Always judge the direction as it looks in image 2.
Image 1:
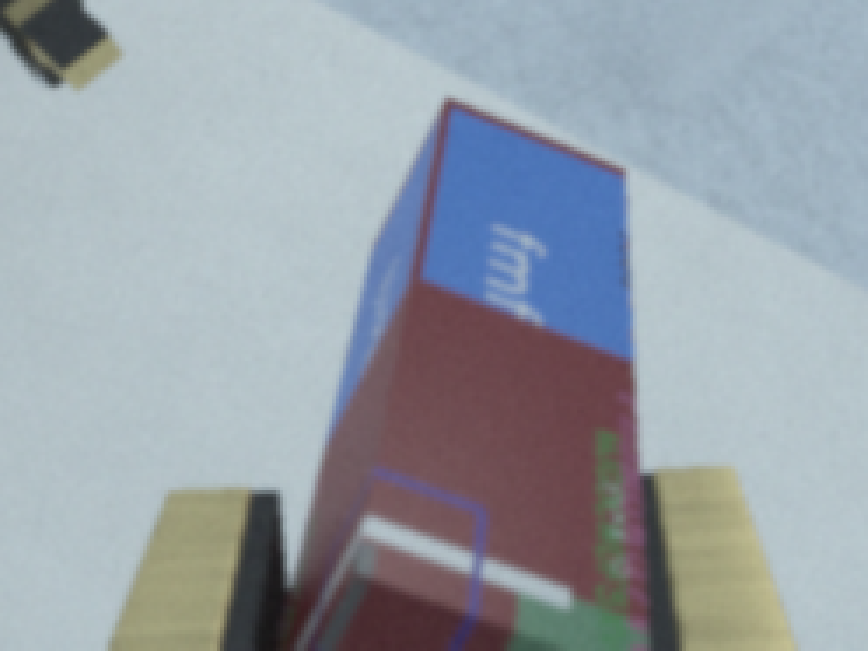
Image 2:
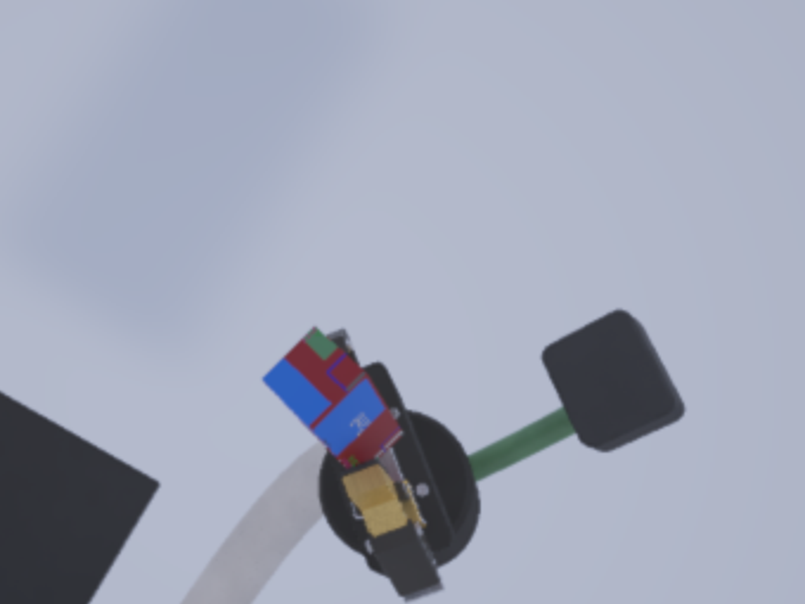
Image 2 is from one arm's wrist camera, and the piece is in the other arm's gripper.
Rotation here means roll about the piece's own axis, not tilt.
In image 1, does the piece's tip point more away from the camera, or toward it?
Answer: Away
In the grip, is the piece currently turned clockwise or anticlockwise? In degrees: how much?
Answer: Anticlockwise, 24.7°
